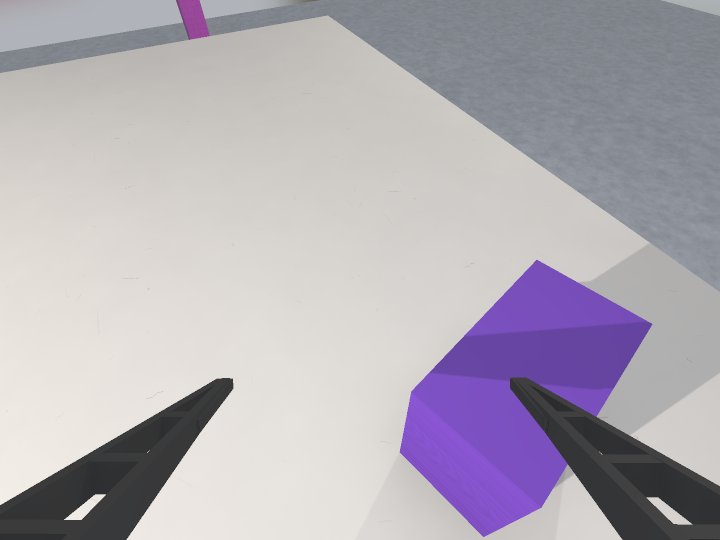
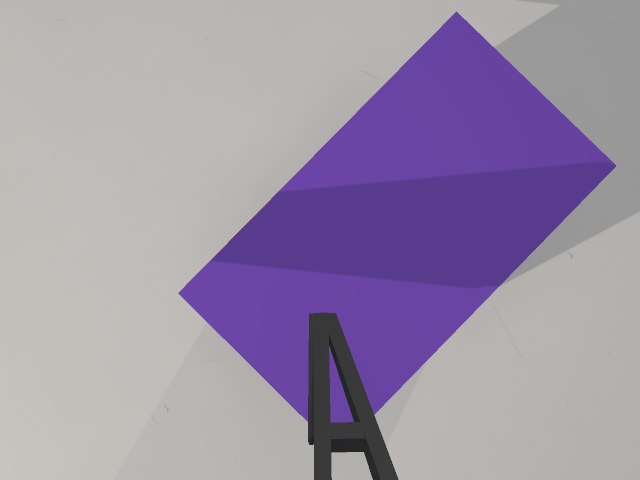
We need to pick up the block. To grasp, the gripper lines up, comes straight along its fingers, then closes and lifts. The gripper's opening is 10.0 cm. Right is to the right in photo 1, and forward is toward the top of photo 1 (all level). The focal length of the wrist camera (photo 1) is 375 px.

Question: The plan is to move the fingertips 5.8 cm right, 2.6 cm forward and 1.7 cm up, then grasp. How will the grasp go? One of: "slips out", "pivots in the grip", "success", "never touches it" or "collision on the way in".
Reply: never touches it

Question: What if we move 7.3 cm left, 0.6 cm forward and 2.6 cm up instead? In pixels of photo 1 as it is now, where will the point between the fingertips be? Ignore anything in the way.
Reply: (142, 333)

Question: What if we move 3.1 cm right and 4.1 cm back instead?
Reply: (478, 516)
